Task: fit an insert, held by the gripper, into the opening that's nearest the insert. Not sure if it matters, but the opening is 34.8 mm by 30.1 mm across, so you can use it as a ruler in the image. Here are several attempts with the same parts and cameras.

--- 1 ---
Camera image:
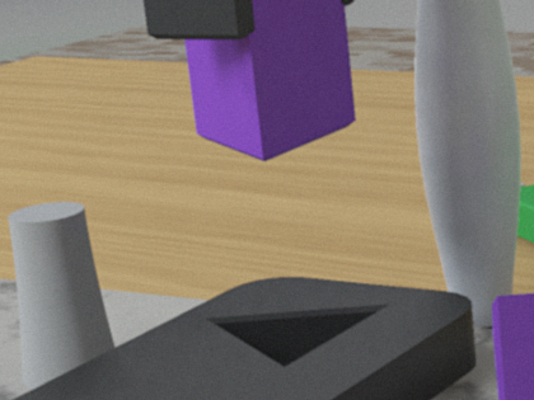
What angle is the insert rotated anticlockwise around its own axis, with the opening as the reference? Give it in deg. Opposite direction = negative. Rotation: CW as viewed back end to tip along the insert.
0

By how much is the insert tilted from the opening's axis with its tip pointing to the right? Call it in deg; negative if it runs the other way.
0

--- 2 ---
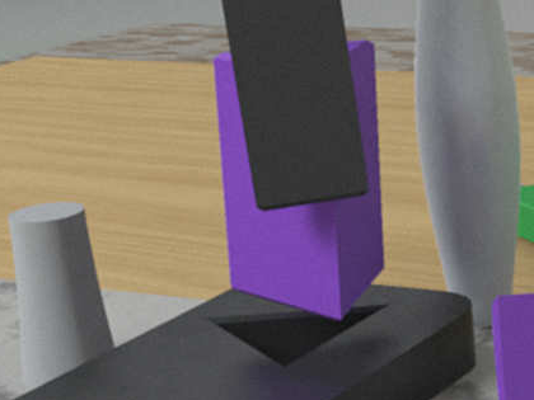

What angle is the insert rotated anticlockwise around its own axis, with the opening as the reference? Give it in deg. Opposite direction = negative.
+17

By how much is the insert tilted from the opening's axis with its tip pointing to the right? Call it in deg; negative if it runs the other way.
-3

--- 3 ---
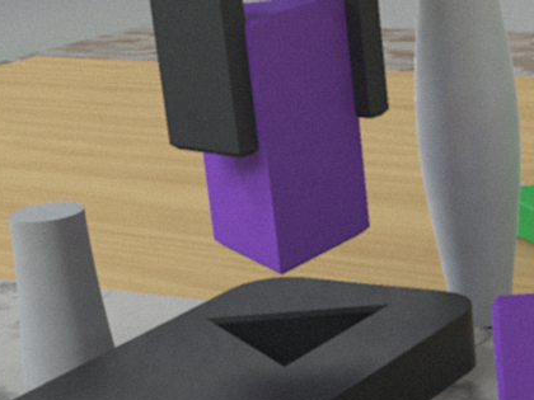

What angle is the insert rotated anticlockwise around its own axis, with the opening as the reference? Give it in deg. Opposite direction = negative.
0

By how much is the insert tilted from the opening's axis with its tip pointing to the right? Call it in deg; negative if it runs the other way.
0

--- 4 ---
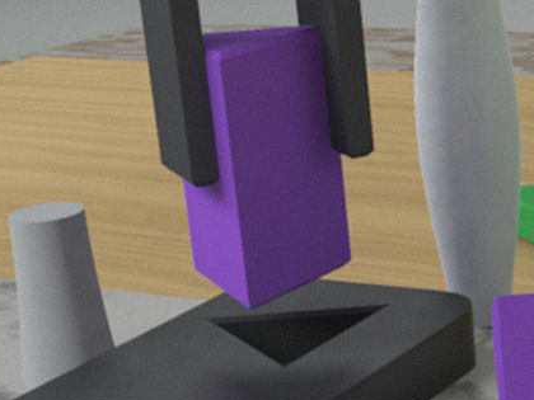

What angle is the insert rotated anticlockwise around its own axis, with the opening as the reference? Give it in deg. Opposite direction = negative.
-4

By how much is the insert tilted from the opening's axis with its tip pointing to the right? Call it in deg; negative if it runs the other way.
0

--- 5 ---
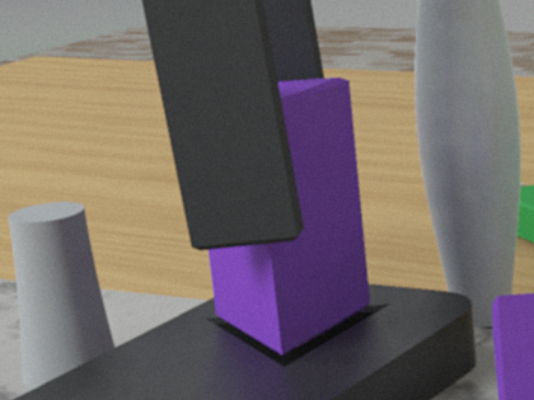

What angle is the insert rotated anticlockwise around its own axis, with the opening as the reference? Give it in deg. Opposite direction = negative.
0

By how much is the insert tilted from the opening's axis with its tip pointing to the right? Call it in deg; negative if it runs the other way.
0

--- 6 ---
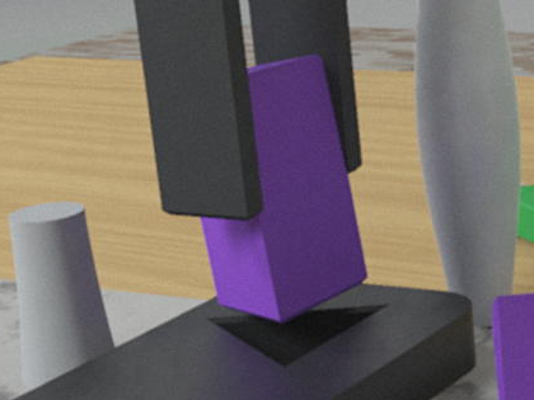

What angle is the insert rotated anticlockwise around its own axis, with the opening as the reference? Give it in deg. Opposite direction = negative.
0

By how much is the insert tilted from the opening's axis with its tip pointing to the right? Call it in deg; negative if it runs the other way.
+5

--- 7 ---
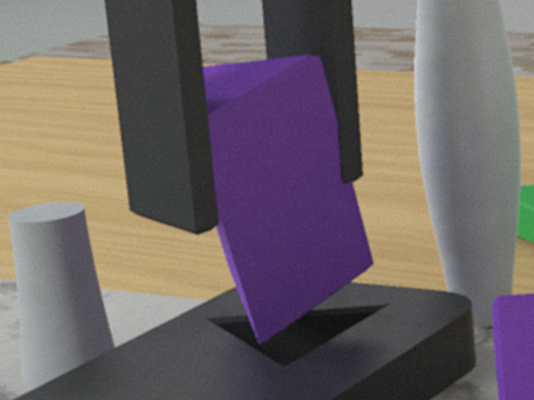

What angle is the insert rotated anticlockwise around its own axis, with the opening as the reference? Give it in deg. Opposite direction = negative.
-15

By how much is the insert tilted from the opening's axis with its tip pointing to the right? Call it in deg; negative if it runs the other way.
+9

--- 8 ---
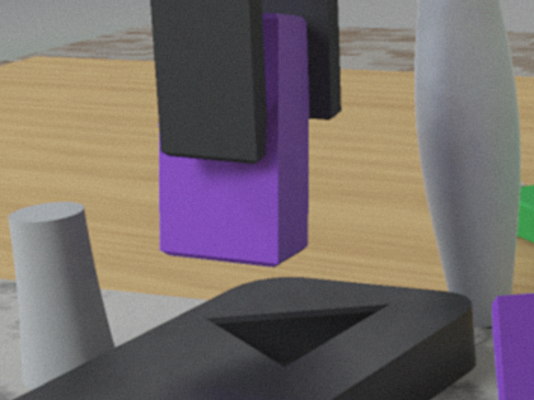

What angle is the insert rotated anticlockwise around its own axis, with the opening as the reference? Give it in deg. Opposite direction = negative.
+24

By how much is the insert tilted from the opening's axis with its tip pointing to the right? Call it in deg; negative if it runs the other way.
-7
